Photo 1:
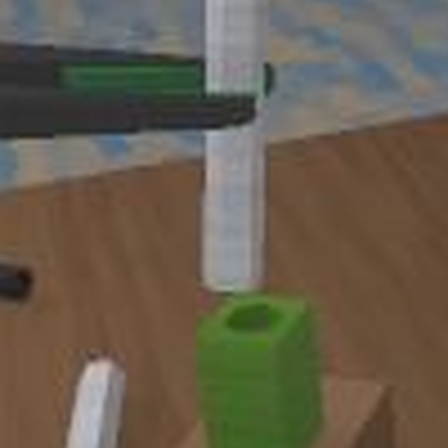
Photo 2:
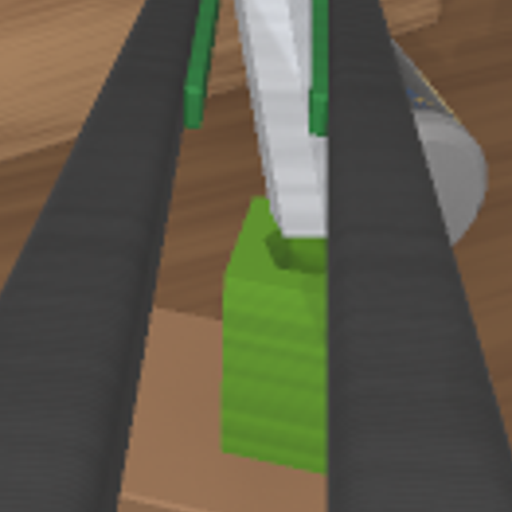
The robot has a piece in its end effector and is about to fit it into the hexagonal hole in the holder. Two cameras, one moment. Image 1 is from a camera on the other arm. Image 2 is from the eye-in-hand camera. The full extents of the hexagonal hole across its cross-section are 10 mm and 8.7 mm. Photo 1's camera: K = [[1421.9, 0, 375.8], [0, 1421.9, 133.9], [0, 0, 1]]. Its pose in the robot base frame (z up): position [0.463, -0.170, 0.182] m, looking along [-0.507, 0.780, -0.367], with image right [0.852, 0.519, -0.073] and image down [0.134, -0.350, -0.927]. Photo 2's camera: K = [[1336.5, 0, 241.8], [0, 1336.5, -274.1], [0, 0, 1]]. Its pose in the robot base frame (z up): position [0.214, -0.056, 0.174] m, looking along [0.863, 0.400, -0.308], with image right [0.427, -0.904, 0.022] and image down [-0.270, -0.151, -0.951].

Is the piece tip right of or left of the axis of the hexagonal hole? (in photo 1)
left

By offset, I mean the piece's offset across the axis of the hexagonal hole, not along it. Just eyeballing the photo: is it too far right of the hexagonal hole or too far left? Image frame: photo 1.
It's too far left.

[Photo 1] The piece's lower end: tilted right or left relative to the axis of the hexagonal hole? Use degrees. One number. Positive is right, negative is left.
-7.1

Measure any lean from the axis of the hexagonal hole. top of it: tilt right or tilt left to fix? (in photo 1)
left

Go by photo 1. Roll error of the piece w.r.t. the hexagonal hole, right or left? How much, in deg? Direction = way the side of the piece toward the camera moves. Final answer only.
right, 0.6°

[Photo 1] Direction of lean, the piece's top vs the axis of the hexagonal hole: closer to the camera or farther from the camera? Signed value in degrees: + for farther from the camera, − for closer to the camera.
9.0

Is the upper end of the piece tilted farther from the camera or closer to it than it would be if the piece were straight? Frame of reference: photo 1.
farther

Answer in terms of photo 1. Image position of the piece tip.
x=233, y=284

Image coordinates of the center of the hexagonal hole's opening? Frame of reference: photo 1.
x=253, y=318

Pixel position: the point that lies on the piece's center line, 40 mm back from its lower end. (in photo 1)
x=235, y=37

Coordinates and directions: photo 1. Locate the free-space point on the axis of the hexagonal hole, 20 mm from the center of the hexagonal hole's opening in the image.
x=240, y=206

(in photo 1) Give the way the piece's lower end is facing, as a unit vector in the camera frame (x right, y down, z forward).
[-0.03, 0.98, 0.20]

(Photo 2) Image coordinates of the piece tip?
x=311, y=213

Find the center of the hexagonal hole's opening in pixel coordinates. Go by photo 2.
x=305, y=246

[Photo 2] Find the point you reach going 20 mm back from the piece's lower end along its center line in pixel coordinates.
x=284, y=49

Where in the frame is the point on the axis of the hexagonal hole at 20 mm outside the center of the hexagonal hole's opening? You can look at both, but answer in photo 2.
x=312, y=95

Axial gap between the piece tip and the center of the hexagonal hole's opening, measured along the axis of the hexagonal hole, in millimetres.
6.5 mm

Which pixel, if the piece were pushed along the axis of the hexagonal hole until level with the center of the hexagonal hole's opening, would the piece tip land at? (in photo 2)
x=309, y=261

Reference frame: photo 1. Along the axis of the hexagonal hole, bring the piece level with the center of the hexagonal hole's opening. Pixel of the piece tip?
x=238, y=319
